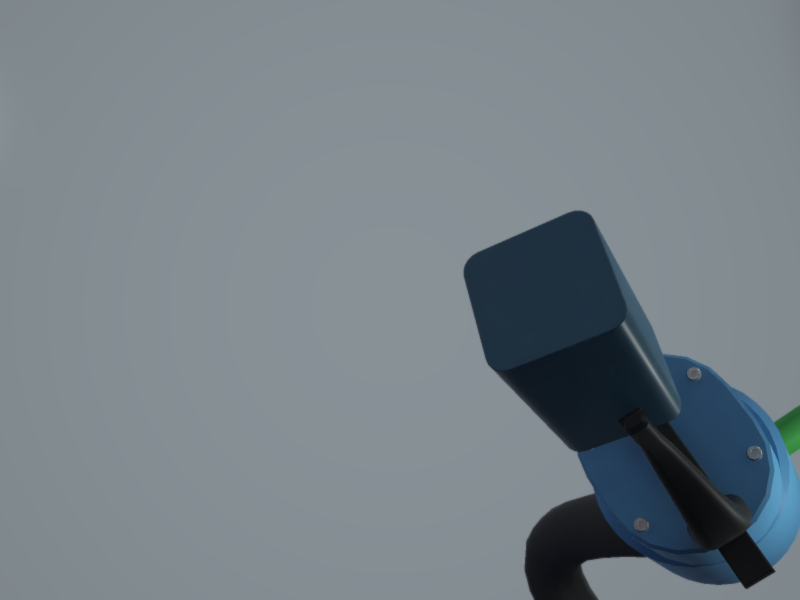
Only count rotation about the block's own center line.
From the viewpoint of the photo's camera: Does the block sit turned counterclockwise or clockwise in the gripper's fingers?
clockwise
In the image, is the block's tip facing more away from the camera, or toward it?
toward
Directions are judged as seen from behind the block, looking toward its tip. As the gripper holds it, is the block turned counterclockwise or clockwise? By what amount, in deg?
counterclockwise, 14°
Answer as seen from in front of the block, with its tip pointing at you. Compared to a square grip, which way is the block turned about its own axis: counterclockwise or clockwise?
clockwise
